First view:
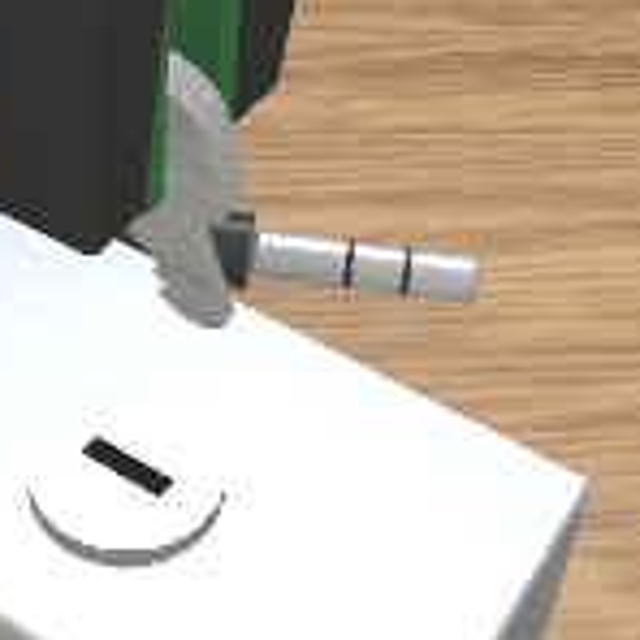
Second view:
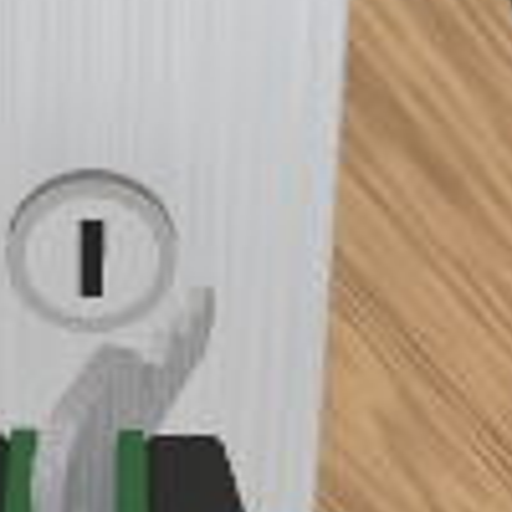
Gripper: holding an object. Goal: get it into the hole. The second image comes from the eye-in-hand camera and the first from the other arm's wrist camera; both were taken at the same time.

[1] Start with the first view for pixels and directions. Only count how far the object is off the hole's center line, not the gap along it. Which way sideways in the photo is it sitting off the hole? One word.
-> right

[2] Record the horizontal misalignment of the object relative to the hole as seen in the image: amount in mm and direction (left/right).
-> 5.9 mm right

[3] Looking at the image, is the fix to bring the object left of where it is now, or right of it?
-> The fix is to bring it left.

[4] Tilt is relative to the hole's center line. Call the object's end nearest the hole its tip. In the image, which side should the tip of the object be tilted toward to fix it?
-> Left

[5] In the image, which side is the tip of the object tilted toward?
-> Right

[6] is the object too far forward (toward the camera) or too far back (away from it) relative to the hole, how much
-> too far back, 10.3 mm

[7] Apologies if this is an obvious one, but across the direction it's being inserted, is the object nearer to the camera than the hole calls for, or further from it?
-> further

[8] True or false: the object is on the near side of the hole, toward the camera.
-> False

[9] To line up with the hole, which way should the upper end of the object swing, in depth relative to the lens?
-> Away from the lens
